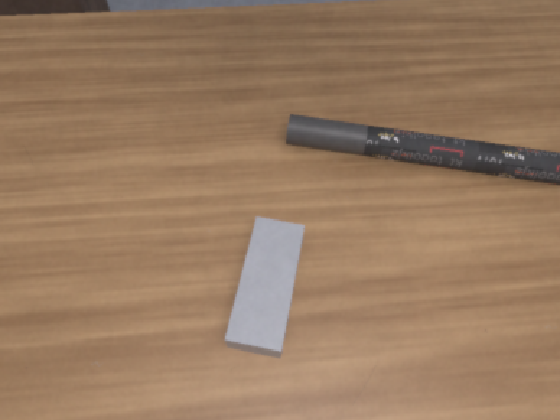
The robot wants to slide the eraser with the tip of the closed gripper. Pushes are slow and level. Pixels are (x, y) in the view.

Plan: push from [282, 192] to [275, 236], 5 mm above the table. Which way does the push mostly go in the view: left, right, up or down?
down

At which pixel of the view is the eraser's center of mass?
[267, 283]

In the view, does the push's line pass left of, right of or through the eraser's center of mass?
Through it

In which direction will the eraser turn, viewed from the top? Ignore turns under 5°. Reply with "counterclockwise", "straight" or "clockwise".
straight
